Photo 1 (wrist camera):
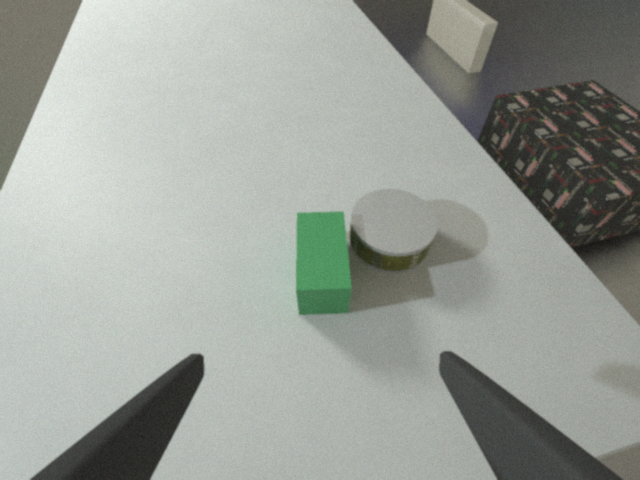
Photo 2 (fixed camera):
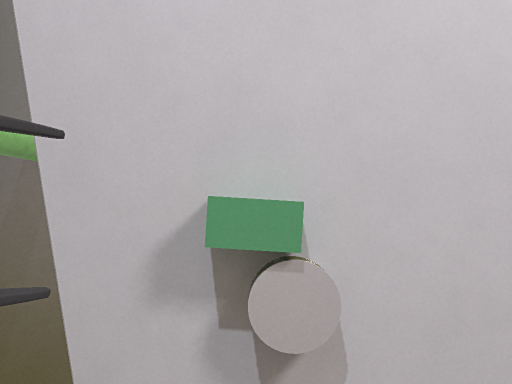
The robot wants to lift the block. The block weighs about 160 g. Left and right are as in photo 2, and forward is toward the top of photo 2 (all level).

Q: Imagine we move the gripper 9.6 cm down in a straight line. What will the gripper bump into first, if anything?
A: Nothing
